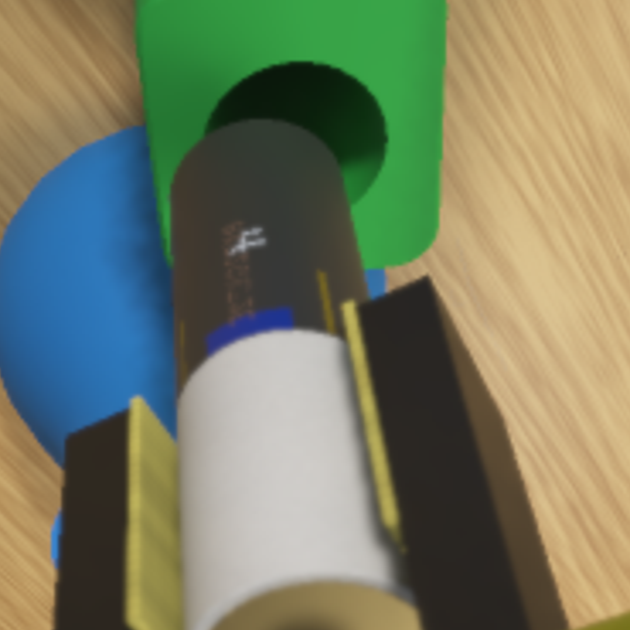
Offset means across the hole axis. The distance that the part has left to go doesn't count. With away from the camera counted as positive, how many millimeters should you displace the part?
-1 mm
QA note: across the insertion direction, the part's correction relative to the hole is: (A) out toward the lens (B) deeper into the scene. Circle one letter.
A
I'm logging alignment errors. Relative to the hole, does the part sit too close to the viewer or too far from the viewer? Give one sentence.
It sits too far from the viewer.
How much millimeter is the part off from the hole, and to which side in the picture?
5 mm to the left
